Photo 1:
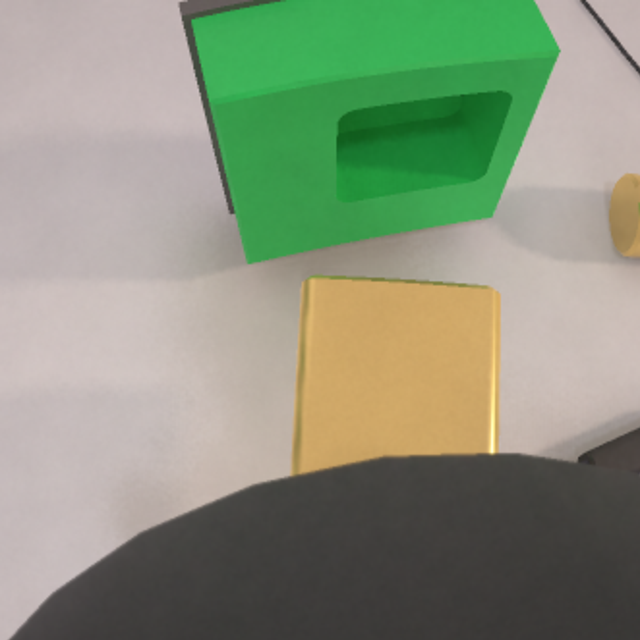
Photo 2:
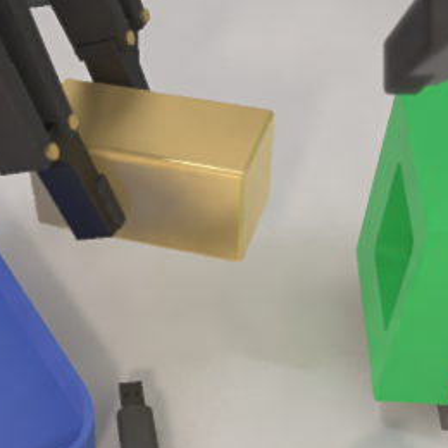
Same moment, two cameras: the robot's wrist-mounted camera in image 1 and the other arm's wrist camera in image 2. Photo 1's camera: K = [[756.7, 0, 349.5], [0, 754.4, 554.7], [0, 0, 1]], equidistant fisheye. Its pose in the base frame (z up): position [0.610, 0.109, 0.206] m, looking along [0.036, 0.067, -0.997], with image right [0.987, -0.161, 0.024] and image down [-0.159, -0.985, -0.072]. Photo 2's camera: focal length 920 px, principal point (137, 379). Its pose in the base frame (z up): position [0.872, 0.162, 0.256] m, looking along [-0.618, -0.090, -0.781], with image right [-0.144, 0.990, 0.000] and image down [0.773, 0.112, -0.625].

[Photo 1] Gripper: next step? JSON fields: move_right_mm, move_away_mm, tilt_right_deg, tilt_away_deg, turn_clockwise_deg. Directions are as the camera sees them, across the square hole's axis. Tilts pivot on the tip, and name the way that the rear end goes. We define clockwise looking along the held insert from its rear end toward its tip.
{"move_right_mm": 15.7, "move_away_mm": 11.0, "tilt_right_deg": 17, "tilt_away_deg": 0, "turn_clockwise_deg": 1}
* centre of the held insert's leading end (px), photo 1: (395, 309)
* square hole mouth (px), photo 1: (419, 149)
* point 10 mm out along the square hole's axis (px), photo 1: (431, 182)
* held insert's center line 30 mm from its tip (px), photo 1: (390, 451)
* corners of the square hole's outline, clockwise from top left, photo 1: (337, 112), (516, 89), (483, 180), (335, 205)
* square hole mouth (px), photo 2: (392, 247)
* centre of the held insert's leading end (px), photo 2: (258, 187)
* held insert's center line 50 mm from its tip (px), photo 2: (115, 162)
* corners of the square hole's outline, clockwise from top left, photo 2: (399, 156), (414, 244), (385, 336), (373, 250)
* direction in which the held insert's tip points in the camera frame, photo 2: [0.94, 0.23, -0.26]
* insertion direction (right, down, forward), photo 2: [1.00, 0.05, -0.04]
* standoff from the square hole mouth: 42.9 mm
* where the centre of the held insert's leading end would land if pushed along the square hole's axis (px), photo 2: (391, 193)
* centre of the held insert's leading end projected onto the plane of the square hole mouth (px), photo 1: (346, 144)
